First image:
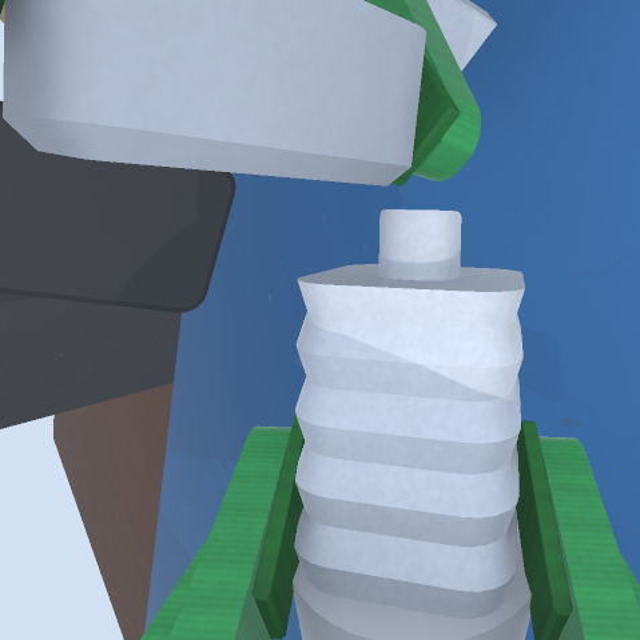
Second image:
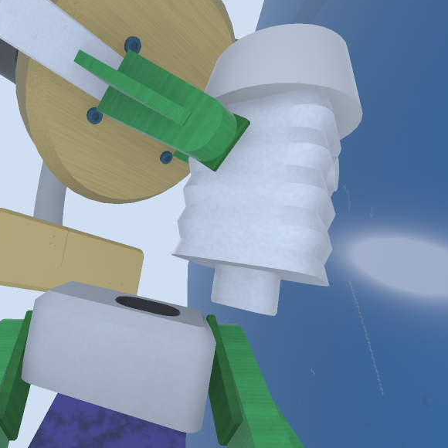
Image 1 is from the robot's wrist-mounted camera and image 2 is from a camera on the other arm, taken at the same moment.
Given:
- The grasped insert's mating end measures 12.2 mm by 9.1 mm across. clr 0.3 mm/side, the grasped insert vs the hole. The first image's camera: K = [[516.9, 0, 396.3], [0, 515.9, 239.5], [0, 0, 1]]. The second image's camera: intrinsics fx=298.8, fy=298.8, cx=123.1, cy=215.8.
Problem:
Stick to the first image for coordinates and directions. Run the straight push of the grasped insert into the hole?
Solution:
No. Swing the grasped insert's rear end 5° left and 5° to the far side, pivoting on its tip. Twist it 30° counterclockwise, as seen from its rear end. Move the grasped insert 16.9 mm left and 8.8 mm to the near side. Then slide it straight in.
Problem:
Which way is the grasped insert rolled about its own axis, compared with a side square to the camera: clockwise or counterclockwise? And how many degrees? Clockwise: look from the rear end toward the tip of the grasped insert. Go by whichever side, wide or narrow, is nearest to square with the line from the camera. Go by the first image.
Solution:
10° counterclockwise
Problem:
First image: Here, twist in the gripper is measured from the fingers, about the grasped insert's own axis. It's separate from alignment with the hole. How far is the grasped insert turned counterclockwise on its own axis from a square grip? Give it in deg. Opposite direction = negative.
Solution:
10
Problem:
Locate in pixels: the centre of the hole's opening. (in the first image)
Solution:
(270, 173)
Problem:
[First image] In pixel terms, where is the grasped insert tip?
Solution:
(422, 211)
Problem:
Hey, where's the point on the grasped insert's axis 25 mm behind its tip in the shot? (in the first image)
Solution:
(417, 415)
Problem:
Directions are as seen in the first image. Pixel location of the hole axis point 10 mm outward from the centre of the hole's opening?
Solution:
(262, 271)
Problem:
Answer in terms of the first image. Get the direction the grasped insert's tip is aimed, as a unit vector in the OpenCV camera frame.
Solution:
[0.02, -1.00, -0.03]
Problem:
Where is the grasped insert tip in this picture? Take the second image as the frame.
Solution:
(242, 308)
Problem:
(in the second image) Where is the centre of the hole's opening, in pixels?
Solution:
(147, 305)
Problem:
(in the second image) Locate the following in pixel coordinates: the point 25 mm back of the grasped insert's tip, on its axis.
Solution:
(257, 190)
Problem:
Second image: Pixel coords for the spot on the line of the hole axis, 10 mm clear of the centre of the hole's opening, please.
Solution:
(156, 255)
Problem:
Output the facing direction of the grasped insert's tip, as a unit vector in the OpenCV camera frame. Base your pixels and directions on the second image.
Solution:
[-0.20, 0.96, -0.17]
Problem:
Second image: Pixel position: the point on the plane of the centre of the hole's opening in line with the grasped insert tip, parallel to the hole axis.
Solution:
(239, 321)
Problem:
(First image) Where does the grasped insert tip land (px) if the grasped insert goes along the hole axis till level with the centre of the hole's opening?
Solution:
(424, 189)
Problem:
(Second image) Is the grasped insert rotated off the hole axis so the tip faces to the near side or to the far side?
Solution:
Near side
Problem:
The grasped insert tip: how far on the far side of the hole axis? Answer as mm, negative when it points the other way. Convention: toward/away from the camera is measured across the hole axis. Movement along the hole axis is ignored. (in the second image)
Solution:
6.4
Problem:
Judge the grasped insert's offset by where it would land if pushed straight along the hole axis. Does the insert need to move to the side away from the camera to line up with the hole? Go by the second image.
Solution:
No
